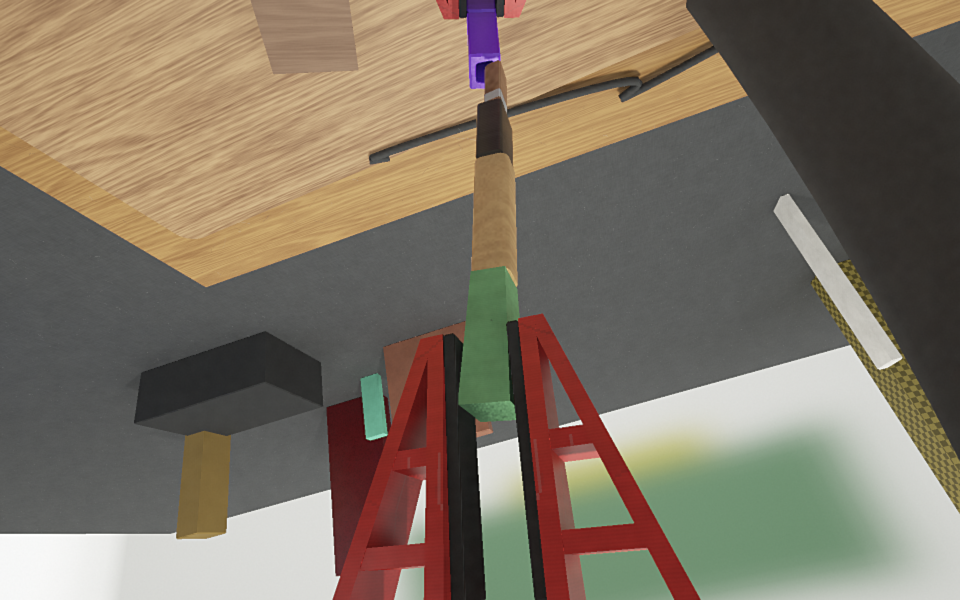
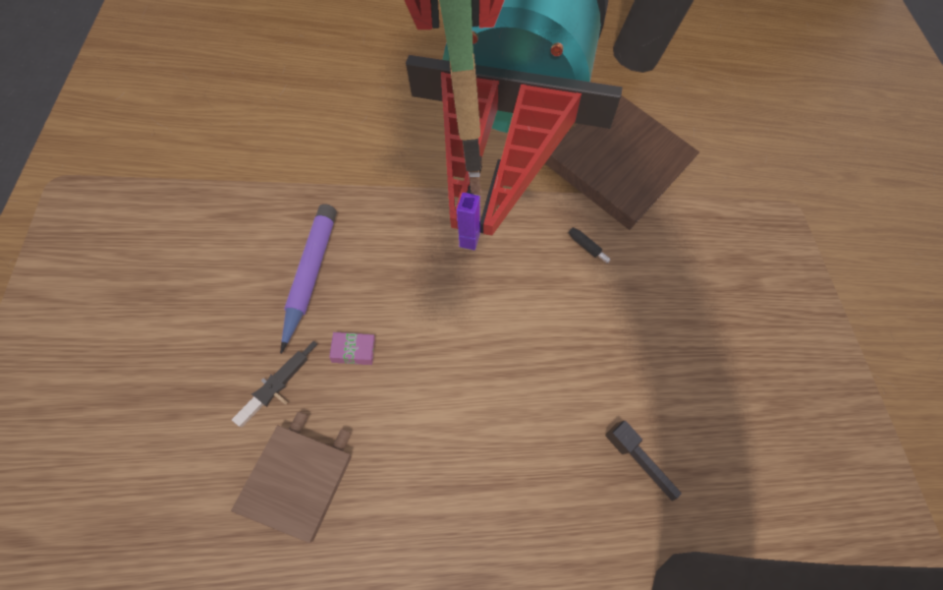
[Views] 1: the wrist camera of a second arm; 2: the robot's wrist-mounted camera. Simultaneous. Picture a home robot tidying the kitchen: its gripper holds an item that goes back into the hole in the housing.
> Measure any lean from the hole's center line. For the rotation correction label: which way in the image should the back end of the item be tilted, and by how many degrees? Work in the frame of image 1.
Right, 3°

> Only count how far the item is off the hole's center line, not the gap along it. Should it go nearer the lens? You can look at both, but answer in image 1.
No

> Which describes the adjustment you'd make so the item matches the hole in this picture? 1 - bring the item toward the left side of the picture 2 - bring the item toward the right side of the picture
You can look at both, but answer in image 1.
1

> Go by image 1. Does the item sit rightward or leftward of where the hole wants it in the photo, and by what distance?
Rightward, 2.2 mm

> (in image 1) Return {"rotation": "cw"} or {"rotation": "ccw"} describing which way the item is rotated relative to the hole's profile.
{"rotation": "ccw"}

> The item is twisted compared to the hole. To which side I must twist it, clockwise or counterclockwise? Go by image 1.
Clockwise

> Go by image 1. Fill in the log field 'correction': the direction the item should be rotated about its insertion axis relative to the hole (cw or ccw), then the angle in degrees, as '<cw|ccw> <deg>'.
cw 18
